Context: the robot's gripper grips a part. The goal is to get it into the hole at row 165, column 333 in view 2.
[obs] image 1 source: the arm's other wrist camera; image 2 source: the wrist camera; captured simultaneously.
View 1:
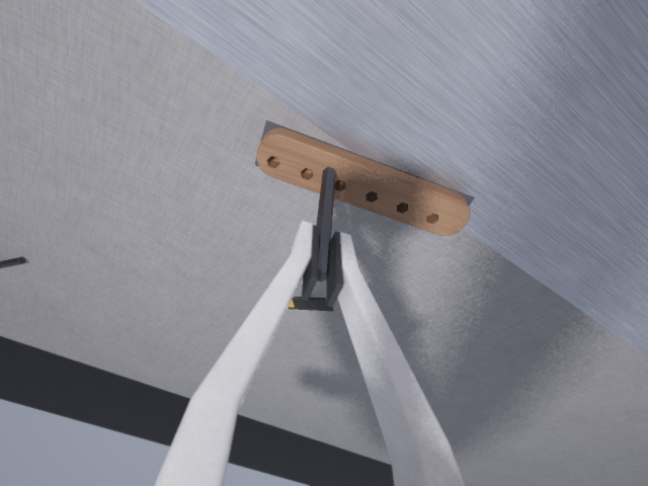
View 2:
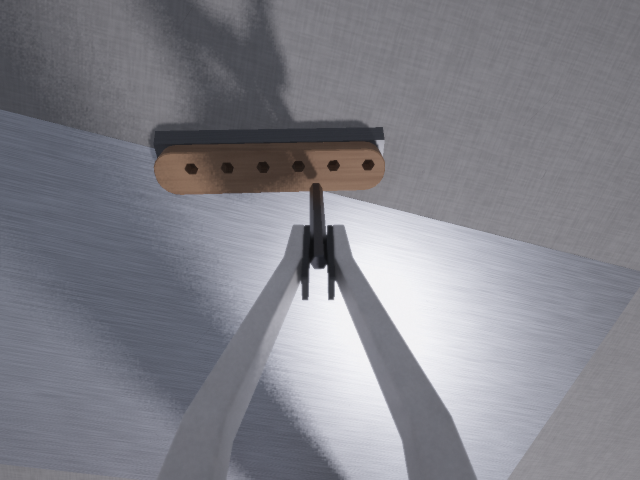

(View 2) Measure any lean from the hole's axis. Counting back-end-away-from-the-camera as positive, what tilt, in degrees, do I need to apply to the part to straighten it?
6 degrees

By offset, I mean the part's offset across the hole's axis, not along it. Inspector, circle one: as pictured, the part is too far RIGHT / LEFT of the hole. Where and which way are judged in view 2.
Left

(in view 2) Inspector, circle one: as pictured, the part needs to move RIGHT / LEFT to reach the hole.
Right

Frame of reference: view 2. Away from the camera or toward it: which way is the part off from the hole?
away
